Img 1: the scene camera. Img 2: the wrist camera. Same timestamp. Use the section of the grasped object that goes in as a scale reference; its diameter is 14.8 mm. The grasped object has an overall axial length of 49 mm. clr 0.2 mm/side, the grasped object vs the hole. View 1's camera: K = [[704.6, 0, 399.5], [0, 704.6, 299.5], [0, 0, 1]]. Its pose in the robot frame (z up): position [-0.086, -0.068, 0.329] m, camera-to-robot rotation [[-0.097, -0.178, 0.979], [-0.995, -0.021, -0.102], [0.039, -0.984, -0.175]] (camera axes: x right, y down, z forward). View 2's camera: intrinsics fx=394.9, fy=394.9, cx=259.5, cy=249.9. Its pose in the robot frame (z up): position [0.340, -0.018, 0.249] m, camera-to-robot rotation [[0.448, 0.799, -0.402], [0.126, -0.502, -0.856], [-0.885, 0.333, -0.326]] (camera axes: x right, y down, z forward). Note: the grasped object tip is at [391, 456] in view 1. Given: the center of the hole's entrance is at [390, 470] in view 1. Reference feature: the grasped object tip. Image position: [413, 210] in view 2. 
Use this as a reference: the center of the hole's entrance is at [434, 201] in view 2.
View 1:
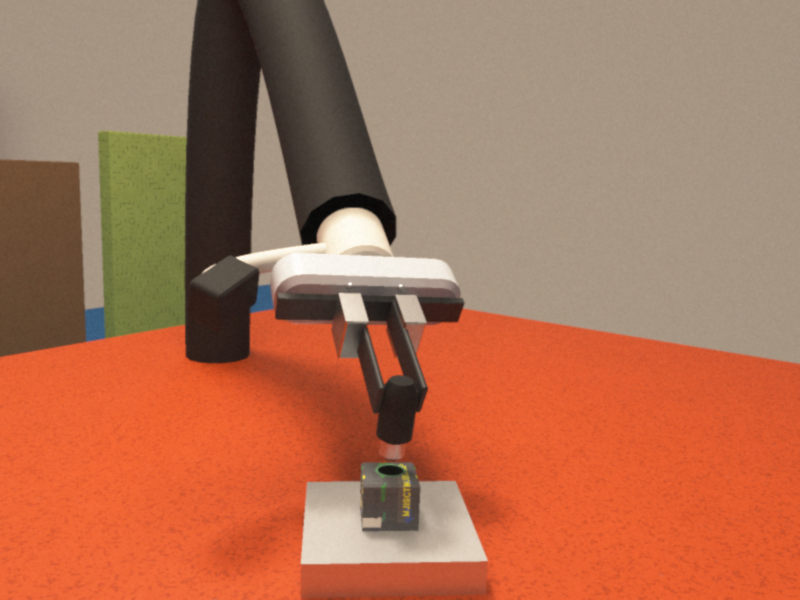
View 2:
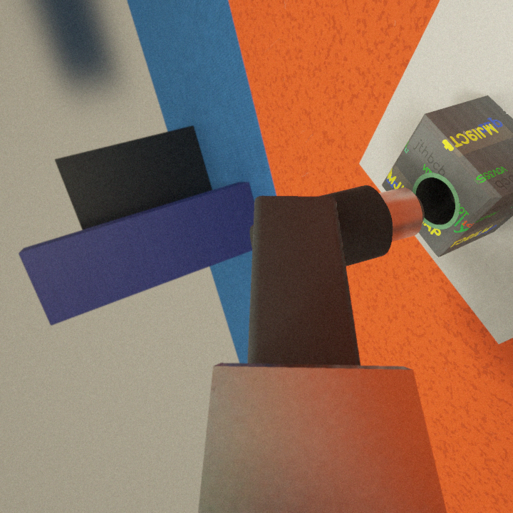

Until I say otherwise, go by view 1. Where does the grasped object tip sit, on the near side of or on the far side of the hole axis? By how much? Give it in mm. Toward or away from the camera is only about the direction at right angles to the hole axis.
0.1 mm to the far side
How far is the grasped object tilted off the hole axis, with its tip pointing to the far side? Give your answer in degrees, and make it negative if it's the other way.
8
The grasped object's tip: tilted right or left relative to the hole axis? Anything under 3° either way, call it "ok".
Left
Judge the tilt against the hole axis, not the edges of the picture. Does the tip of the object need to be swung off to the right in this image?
Yes.
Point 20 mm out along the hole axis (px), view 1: [391, 438]
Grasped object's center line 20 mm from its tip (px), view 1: [395, 425]
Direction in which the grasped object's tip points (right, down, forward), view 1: [-0.12, 0.94, 0.31]
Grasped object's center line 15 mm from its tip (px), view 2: [368, 222]
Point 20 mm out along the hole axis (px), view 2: [383, 221]
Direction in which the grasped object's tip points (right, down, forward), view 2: [0.95, -0.25, 0.20]
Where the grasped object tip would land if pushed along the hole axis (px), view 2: [434, 201]
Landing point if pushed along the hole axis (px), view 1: [390, 470]
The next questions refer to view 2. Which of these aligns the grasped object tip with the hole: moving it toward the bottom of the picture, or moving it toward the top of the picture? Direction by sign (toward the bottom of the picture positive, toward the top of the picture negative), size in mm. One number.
-0.1
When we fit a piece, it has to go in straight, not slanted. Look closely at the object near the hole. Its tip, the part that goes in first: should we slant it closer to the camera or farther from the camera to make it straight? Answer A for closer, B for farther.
B
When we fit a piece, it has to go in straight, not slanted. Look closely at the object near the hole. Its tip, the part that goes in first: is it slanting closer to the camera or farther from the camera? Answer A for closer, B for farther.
A
